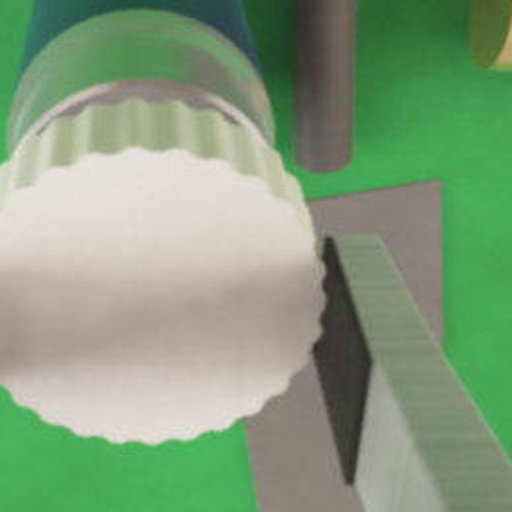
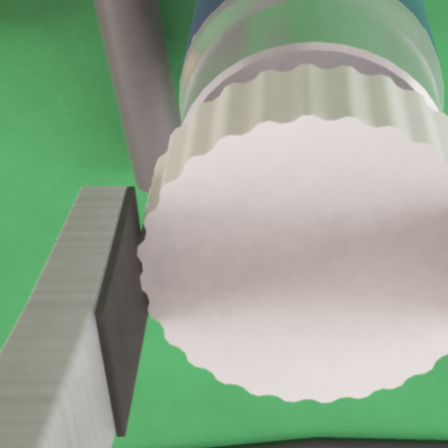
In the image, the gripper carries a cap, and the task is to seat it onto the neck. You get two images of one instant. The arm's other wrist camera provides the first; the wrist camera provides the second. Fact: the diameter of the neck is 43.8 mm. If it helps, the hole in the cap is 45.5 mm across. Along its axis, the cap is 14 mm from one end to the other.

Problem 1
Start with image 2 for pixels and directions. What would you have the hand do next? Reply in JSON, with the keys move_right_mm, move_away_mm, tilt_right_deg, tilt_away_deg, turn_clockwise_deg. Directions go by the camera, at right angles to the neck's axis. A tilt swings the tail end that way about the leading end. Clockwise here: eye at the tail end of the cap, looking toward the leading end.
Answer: {"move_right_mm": -0.2, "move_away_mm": 0.0, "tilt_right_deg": 0, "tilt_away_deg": 0, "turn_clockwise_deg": 0}

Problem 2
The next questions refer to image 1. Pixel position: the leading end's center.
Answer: (143, 252)

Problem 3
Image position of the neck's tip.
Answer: (142, 211)

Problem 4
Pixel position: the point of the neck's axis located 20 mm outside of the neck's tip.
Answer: (145, 284)

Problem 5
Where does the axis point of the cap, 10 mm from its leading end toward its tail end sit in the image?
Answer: (144, 292)

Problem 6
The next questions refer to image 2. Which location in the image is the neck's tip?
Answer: (313, 171)

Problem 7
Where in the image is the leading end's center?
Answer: (315, 214)

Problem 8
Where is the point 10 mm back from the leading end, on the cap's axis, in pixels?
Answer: (317, 254)

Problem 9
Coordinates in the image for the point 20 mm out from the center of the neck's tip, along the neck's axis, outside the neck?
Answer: (315, 245)

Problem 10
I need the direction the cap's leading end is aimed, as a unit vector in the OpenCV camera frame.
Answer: [-0.02, -0.57, 0.82]

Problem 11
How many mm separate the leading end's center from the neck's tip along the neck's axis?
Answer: 12.1 mm

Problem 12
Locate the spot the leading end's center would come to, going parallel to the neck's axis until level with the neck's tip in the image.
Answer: (314, 171)

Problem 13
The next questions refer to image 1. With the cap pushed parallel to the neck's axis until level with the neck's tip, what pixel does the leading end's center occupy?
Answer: (141, 210)

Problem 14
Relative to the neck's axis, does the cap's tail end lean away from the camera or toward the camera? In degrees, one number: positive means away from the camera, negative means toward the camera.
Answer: 0

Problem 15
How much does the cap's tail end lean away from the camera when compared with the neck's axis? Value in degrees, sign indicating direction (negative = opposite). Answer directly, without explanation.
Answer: 0

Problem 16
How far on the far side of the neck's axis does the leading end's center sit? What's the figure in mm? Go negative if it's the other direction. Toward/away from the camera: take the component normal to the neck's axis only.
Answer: 0.0
